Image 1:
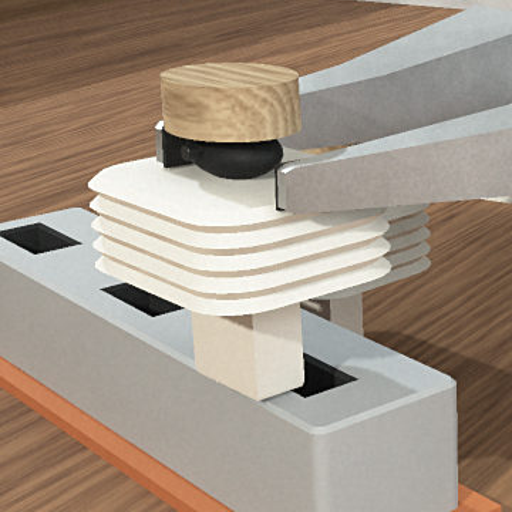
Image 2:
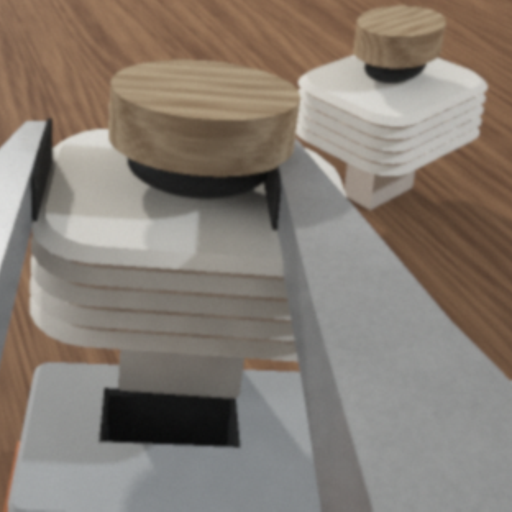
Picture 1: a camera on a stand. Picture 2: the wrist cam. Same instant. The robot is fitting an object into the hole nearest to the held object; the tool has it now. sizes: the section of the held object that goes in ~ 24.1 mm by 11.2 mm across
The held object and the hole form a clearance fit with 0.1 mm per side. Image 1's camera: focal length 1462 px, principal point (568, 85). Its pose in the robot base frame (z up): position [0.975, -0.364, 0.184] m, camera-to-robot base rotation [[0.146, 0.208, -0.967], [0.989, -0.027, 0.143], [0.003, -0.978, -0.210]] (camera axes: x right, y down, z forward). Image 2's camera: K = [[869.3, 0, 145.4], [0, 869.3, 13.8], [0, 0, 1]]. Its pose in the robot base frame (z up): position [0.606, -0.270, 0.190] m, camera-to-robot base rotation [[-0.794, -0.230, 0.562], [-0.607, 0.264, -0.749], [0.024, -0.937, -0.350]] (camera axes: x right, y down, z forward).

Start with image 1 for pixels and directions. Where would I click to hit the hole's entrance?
(296, 370)
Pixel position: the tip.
(249, 379)
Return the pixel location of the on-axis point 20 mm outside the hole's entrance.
(292, 281)
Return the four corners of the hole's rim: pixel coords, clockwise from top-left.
(241, 361), (287, 347), (352, 379), (306, 395)
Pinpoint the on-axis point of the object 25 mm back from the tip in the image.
(241, 264)
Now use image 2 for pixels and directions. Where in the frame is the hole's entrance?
(169, 416)
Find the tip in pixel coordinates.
(178, 374)
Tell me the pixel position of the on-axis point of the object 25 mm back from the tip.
(187, 272)
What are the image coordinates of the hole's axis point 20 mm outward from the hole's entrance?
(173, 332)
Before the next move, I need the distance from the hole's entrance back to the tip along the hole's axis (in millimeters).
0.6 mm
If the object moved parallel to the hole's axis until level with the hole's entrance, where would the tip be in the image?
(178, 376)
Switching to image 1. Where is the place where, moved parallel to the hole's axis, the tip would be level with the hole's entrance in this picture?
(249, 381)
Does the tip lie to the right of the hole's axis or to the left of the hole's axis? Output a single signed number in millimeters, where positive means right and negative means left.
-9.7
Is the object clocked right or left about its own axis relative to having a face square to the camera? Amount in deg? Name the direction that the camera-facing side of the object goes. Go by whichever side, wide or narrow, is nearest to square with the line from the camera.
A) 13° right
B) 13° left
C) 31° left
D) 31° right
D
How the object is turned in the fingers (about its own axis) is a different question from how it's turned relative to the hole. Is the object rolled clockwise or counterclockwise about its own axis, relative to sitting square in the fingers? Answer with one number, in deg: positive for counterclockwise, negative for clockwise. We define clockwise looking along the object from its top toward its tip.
0
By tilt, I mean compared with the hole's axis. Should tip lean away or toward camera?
away
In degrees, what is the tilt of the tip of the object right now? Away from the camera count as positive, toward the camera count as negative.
-2°
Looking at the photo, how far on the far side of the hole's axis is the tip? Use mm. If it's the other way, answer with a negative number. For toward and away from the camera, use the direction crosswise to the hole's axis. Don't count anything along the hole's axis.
-4.1
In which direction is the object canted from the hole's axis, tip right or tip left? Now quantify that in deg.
Right, 1°
